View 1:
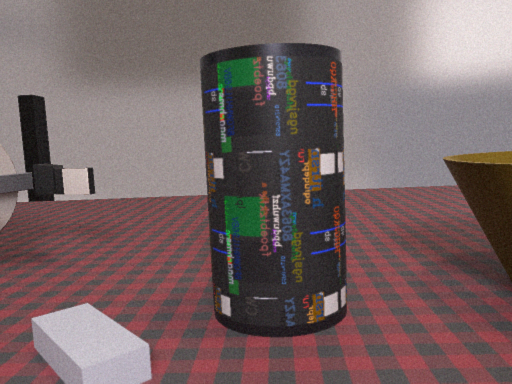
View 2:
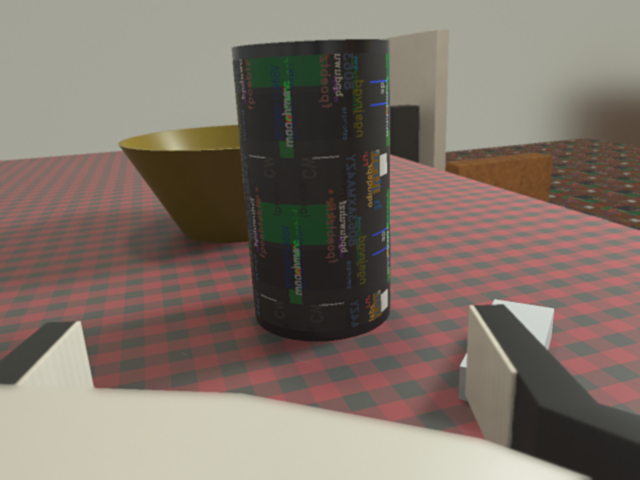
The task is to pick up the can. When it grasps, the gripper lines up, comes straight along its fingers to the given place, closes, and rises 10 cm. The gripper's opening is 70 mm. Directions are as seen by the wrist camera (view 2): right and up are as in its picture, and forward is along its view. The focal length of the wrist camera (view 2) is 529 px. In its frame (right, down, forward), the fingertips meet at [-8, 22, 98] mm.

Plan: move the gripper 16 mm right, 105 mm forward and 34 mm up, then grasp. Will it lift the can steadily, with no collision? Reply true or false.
false

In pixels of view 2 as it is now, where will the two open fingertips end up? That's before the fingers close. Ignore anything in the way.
[249, 213] and [432, 205]

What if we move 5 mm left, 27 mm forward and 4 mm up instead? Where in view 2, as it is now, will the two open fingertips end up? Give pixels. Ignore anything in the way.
[118, 322] and [413, 310]

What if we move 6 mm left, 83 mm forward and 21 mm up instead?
[178, 246] and [383, 237]

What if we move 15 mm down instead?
[89, 448] and [466, 434]
